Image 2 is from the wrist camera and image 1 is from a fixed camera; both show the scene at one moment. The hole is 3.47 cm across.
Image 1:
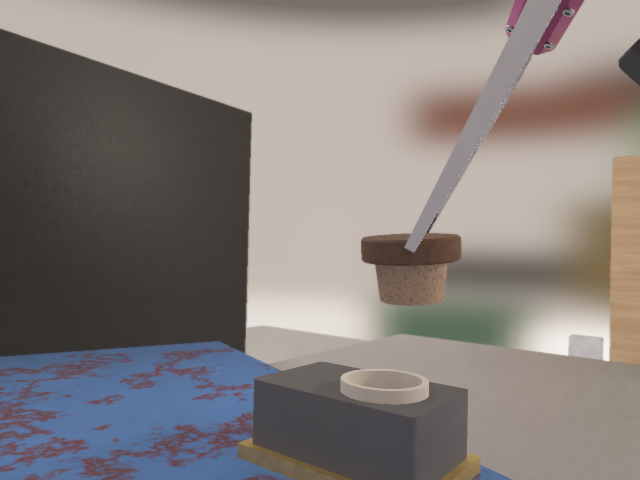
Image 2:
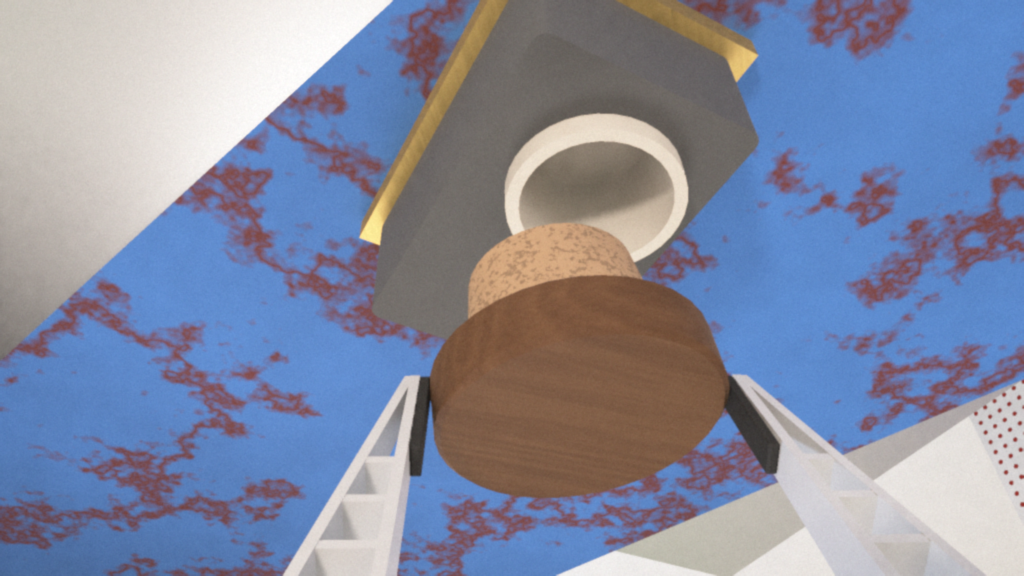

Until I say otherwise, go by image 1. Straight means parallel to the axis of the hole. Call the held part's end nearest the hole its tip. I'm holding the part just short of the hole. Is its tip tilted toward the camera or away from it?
Away from the camera.

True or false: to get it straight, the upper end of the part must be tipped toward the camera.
False

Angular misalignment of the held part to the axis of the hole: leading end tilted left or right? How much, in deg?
Right, 3 deg

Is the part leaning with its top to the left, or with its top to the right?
Top to the left

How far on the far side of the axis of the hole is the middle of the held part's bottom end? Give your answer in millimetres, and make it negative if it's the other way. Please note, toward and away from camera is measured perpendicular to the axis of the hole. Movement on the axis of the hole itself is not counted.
12

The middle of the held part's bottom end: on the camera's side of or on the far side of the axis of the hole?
Far side
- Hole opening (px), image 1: (384, 378)
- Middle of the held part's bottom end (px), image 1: (411, 299)
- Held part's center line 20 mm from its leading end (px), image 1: (410, 258)
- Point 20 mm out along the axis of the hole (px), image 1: (385, 335)
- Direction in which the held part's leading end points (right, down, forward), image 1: [0.04, 1.00, 0.09]
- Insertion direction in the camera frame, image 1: [-0.03, 1.00, -0.01]
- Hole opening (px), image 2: (596, 205)
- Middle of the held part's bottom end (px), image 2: (551, 284)
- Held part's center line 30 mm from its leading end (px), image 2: (583, 422)
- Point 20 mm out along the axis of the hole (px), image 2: (606, 267)
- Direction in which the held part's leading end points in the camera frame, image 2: [-0.14, -0.73, 0.67]
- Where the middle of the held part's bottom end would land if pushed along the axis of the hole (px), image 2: (541, 164)
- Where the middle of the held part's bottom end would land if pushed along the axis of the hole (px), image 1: (409, 374)

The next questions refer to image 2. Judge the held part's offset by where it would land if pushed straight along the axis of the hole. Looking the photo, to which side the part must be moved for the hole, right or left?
Right
